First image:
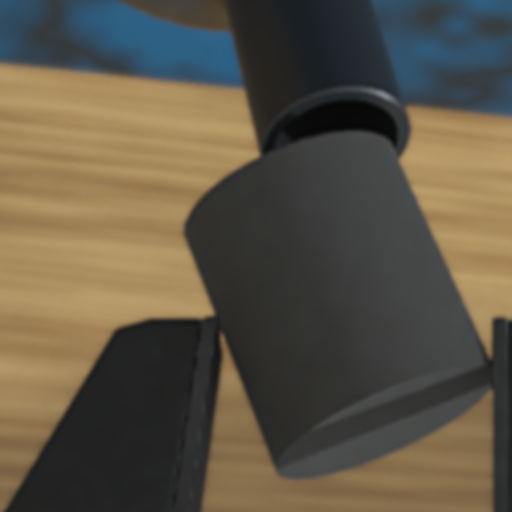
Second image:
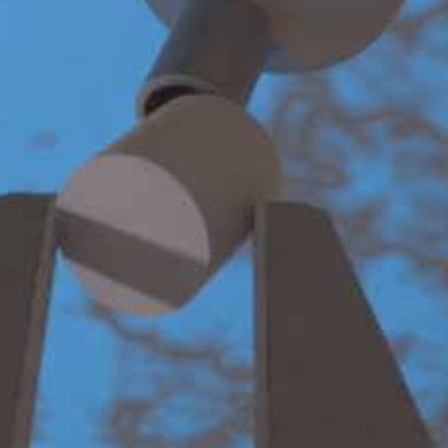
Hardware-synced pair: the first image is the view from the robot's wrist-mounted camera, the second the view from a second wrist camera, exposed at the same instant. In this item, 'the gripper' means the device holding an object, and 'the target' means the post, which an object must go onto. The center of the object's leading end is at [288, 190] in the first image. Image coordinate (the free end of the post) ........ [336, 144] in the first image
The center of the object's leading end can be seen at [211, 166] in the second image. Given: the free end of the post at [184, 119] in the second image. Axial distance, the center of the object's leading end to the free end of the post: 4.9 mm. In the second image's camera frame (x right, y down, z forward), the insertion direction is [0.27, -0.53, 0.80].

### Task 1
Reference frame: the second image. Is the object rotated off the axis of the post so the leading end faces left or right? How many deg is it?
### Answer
right, 15°
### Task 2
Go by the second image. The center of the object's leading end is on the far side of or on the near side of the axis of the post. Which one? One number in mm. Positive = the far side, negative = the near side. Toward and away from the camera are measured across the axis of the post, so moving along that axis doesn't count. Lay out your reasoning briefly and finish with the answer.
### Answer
The second image: leading end at [211, 166], post at [184, 119]
The first image: leading end at [288, 190], post at [336, 144]
Let g be the gap along the axis, d the offset away from the second image's camera, and s the offset to the right in the second image
s ≈ 4.7 mm
In the second image it looks 3.4 mm out along the axis: 0.68 g + 0.73 d - 0.02 s = 3.4
In the first image it looks 2.3 mm out along the axis: 0.74 g - 0.61 d - 0.26 s = 2.3
Solving: g = 4.9 mm, d = 0.2 mm
=> 0.2
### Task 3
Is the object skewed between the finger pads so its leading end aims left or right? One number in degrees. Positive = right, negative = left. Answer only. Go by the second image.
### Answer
24
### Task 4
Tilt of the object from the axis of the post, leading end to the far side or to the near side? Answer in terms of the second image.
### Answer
far side
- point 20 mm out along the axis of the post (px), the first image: [394, 355]
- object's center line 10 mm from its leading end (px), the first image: [340, 311]
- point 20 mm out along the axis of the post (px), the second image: [126, 246]
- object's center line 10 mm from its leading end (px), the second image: [170, 201]
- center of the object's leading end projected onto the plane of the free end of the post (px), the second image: [223, 137]
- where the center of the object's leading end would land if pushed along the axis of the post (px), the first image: [277, 142]
